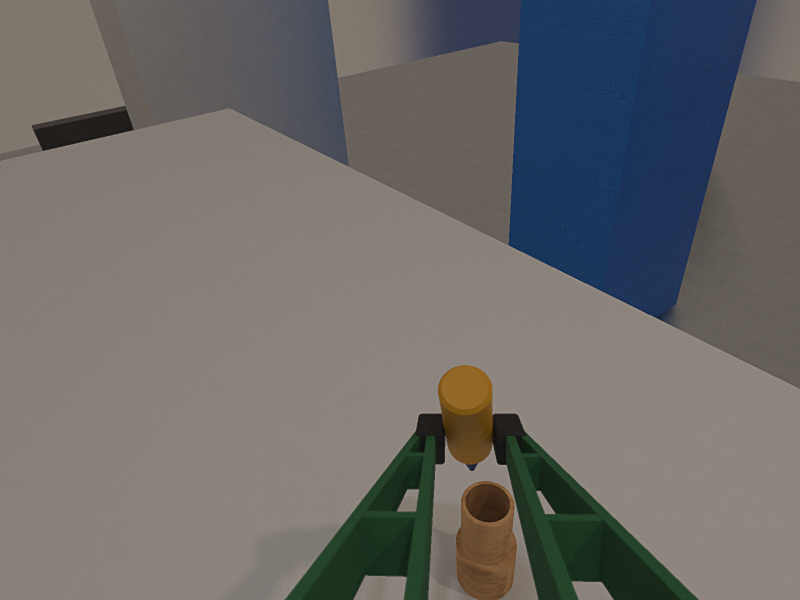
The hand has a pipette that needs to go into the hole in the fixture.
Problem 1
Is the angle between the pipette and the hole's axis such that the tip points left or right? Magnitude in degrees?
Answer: Right, 1°

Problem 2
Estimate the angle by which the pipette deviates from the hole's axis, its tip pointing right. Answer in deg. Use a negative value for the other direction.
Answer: 1

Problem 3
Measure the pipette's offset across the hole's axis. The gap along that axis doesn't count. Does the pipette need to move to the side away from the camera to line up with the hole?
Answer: Yes

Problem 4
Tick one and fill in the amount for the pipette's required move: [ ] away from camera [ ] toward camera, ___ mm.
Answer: Away from camera, 0.9 mm

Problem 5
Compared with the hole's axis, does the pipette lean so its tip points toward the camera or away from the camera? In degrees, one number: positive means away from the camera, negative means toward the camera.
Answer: 21

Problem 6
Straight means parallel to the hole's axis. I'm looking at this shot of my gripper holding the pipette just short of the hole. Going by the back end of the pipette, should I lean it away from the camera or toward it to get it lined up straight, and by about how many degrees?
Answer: Away from the camera, 21°

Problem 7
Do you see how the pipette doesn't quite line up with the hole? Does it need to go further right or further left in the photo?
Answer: It needs to go further right.

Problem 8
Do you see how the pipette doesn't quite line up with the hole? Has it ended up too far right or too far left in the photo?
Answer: It's ended up too far left.

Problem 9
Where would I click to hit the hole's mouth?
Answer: x=487, y=502

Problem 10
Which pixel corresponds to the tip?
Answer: x=472, y=468

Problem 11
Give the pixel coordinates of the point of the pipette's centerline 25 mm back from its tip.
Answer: x=469, y=440

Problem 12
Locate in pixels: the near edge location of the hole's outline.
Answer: x=487, y=522

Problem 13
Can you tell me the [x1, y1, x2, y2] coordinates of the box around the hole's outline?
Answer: [465, 483, 510, 522]

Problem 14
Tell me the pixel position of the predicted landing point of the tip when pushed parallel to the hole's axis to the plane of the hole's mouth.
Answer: x=471, y=503

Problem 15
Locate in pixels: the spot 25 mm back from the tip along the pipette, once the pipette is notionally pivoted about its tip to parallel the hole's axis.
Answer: x=472, y=413

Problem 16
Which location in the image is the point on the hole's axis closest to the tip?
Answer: x=488, y=467
